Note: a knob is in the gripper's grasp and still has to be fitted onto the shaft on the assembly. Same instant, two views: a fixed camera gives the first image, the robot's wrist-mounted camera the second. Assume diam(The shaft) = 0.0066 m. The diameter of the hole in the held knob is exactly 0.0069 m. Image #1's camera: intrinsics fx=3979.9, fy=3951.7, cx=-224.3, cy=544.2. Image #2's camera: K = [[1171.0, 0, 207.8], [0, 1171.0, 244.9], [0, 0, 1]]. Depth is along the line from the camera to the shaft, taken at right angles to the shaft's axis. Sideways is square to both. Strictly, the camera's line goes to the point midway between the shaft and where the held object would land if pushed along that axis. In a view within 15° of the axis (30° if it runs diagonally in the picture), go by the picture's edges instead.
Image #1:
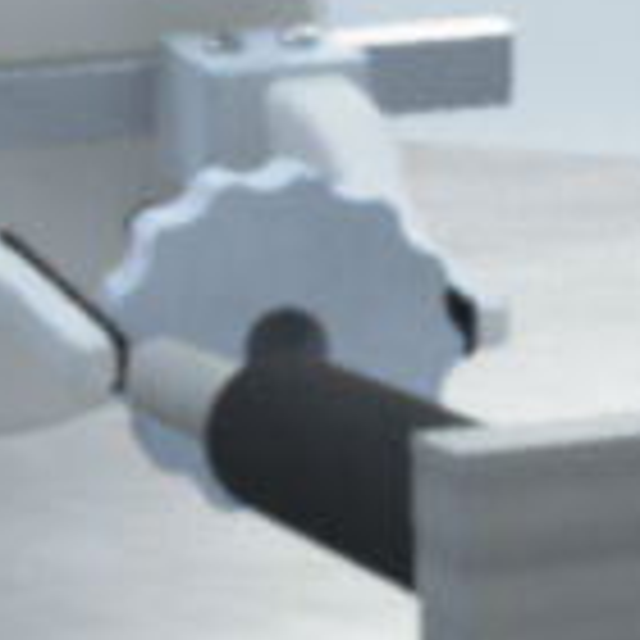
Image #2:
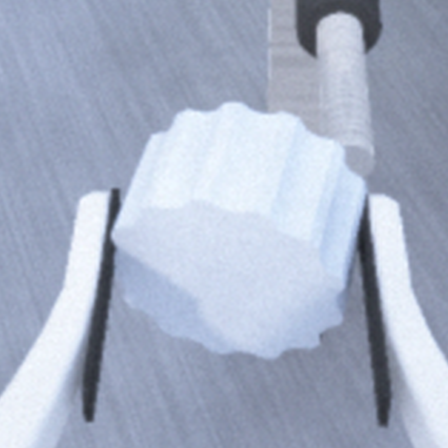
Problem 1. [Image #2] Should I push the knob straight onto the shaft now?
Not yet. Tilt the knob's tail end 13 degrees right, pivoting on its leading end. Shift the knob 12 mm right and 1 mm away from the camera. Then guide it straight on.
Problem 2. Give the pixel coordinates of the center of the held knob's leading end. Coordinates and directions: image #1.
[286, 348]
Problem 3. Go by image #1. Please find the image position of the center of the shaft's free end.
[164, 379]
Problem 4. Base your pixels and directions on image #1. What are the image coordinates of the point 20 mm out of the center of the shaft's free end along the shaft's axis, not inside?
[90, 345]
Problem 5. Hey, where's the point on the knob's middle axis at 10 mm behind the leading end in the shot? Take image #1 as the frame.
[272, 334]
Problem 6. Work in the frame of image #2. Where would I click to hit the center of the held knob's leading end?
[253, 189]
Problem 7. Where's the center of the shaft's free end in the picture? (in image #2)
[348, 163]
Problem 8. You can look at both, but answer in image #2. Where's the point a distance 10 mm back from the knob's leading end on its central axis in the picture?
[235, 248]
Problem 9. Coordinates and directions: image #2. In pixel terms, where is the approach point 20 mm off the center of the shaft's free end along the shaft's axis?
[357, 281]
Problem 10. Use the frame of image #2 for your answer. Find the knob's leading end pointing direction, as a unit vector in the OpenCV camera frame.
[0.25, -0.75, 0.62]
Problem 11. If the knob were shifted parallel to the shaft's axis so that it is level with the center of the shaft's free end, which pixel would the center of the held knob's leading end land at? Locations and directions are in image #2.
[253, 159]
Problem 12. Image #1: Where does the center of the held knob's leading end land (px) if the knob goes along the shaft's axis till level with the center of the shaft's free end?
[309, 357]
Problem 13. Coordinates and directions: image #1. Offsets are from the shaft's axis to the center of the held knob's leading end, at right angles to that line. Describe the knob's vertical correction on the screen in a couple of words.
Move it down
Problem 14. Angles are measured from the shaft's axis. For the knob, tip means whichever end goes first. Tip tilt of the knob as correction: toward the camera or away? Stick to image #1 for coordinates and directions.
As correction, the tip should be tilted 12° away from the camera.
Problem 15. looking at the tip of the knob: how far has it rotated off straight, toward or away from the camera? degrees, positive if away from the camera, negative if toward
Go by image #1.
-12°
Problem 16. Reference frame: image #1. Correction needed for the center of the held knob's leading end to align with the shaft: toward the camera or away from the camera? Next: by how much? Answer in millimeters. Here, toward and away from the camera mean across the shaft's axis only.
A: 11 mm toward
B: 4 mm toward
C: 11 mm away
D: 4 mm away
A
